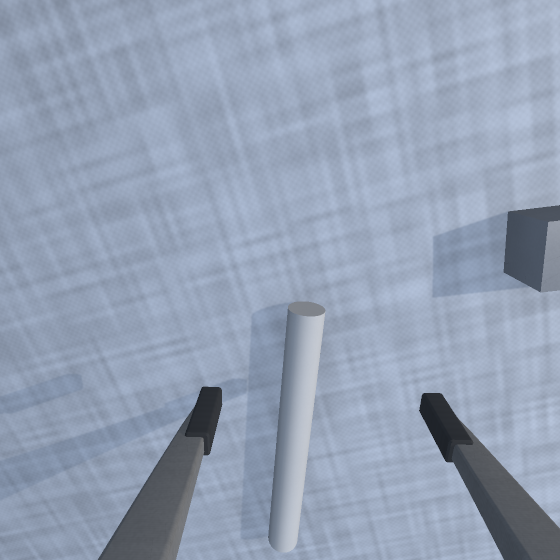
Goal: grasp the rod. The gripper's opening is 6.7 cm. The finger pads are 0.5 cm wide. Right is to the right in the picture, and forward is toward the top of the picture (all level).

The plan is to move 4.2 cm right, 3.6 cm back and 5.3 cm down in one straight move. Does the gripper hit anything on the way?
Yes.

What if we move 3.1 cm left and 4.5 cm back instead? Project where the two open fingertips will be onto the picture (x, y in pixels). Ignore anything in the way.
(147, 495) and (324, 500)
